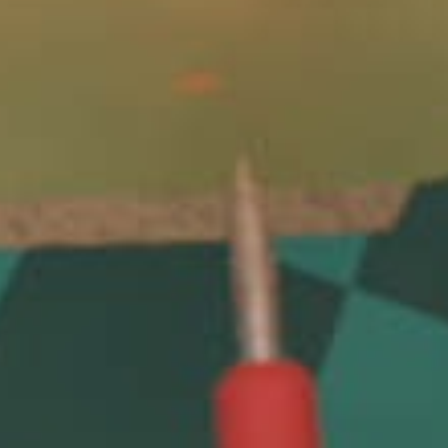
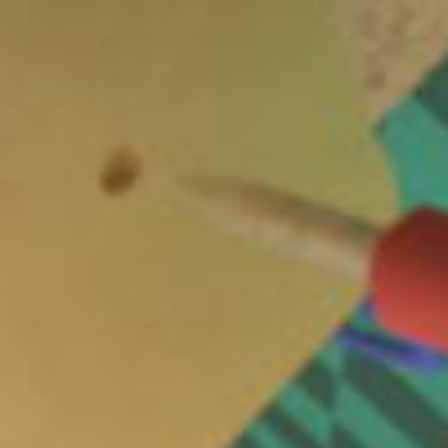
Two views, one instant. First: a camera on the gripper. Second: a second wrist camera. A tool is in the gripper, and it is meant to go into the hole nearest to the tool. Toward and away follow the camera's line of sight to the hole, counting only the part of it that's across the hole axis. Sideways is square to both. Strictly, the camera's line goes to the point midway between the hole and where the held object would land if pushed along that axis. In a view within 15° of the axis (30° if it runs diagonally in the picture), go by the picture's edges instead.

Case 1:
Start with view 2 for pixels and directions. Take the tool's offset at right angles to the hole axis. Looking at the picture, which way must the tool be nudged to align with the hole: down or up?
Down
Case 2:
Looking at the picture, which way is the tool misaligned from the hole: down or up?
Up
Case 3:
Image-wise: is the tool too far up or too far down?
Too far up
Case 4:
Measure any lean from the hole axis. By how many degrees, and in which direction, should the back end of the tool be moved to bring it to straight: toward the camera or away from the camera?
3°, toward the camera
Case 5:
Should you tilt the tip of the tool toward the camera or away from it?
away
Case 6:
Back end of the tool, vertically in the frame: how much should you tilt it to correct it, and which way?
12°, down
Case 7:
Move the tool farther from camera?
Yes
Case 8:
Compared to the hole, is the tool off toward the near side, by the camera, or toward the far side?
Toward the near side, 3.6 mm.
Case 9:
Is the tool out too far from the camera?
No
